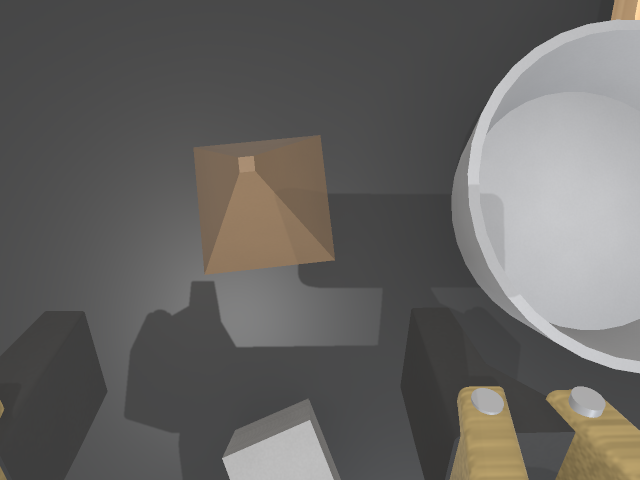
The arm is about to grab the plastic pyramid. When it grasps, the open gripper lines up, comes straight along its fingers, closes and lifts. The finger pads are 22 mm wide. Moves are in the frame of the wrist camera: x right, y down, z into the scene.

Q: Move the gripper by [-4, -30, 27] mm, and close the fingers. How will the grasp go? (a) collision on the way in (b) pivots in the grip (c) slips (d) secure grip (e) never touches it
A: e

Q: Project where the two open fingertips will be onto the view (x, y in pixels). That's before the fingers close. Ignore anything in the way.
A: [131, 215] and [371, 215]

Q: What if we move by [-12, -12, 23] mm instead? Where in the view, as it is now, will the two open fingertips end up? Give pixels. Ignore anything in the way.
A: [94, 283] and [342, 281]

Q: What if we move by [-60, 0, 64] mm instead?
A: [14, 307] and [200, 306]

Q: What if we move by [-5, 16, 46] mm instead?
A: [153, 368] and [360, 365]

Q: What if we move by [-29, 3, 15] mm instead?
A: [6, 350] and [275, 347]
